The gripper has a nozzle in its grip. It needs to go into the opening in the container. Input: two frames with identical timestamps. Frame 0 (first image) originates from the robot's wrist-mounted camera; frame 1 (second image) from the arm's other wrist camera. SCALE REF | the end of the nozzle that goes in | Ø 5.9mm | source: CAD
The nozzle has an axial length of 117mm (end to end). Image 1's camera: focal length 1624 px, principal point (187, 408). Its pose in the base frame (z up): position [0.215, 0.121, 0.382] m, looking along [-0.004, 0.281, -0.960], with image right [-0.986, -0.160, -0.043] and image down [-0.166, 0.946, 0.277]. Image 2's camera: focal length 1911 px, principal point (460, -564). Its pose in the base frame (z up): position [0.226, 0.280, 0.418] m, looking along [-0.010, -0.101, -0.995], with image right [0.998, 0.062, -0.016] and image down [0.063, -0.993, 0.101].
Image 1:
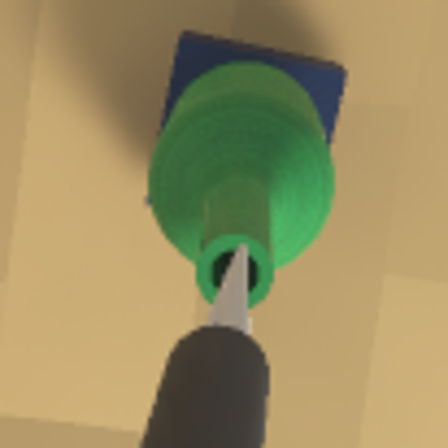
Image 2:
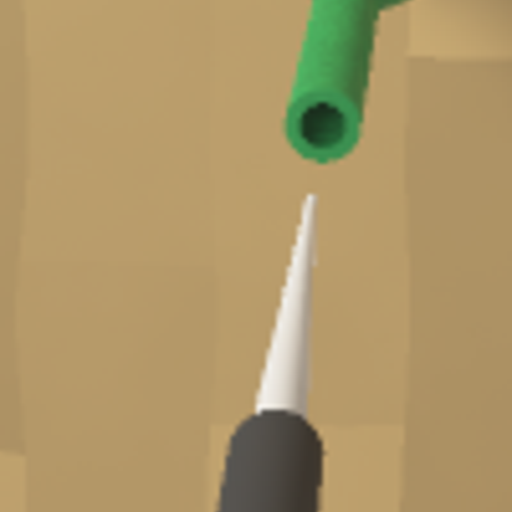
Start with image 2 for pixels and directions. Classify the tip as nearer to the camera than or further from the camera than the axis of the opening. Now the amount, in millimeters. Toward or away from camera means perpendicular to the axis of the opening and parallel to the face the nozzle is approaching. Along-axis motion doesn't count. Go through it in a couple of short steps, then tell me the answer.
Tip at (311, 198), opening at (322, 126)
Gap along the axis ≈ 9.6 mm
Pushed straight in, it lands at (318, 162)
Its miss has a component of 36.8 px further from the camera
Scale that way ≈ 7.2 px/mm
Offset = 36.8 / 7.2 = 5.1 mm
Answer: further, 5.1 mm

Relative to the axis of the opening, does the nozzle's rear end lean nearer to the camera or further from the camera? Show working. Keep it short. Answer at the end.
If it were straight, the nozzle would be seen about 28° from end-on
It's seen about 26° from end-on
Its rear end leans 28 - 26 = 2° nearer to the camera, so its tip points further from the camera
Answer: nearer
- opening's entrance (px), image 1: (234, 273)
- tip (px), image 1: (242, 249)
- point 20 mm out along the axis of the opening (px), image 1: (232, 307)
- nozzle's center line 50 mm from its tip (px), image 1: (220, 361)
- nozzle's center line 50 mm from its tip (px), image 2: (279, 427)
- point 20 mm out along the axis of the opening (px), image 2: (308, 201)
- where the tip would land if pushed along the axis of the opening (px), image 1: (243, 235)

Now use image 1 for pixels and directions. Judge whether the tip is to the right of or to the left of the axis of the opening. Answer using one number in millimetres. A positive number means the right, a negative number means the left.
1.1
